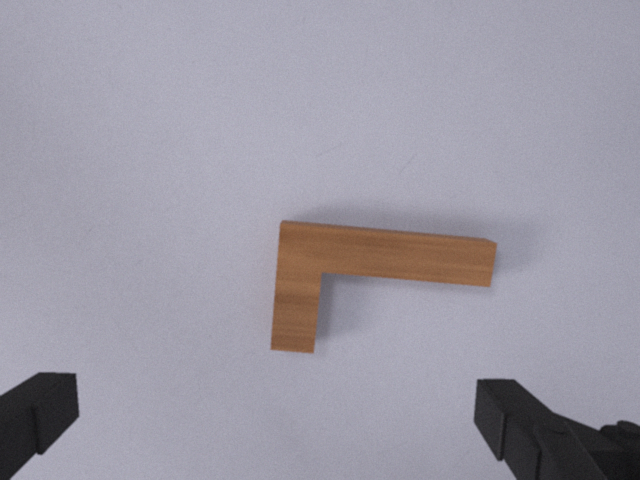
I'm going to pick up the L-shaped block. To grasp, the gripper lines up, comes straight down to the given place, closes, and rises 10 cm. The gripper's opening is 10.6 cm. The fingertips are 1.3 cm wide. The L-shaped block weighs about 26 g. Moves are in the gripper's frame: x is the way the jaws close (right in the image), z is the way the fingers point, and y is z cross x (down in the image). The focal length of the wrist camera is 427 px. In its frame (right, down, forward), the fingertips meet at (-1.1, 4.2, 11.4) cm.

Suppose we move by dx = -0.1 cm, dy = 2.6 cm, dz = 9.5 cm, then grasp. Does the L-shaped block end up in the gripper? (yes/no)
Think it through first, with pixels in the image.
Open fingertips: (187, 343) and (400, 346)
Their height above the table: 0.9 cm
Way in: clear.
The fingers overlap it by 0.5 cm from their tips.
Width at the pads: 2.1 cm
Once gripped, the pads press on it head-on.
Weight: about 26 g
Center of mass: (358, 268), 4.9 cm horizontally from the middle of where it's gripped
The pads can hold that.
Answer: yes

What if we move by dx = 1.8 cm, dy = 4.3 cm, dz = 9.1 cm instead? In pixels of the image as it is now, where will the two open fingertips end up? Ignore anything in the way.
(224, 379) and (438, 382)

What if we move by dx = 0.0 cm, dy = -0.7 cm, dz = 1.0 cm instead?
(95, 354) and (462, 359)

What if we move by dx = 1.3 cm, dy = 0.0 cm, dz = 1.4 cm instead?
(146, 371) and (499, 376)

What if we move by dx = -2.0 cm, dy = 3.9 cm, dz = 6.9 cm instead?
(124, 395) and (365, 398)

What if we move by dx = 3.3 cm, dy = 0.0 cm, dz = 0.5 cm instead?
(207, 386) and (584, 391)

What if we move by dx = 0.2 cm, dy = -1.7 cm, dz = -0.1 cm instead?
(79, 334) and (488, 340)
